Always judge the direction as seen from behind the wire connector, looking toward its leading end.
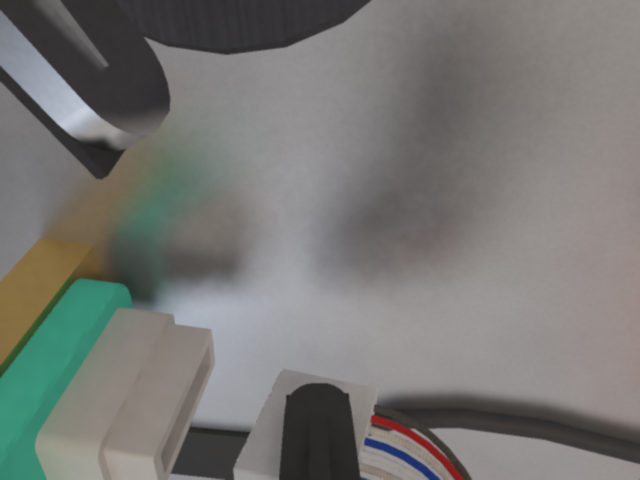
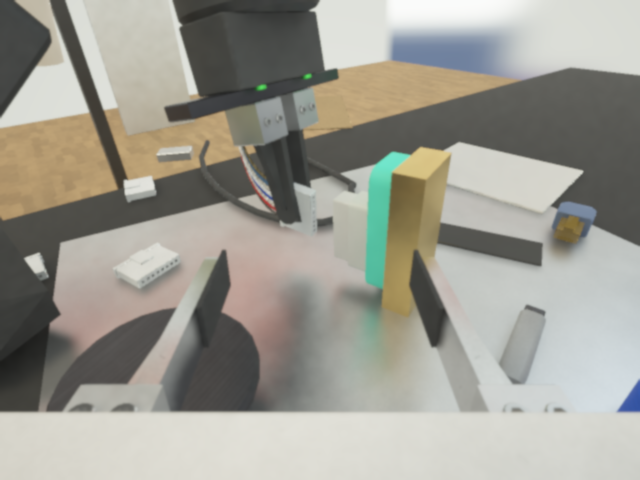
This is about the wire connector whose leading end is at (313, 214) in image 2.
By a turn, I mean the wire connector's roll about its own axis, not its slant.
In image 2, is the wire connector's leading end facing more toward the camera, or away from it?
Toward
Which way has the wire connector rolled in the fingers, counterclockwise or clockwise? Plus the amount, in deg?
9 degrees clockwise
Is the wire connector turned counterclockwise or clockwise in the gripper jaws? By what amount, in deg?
9 degrees clockwise
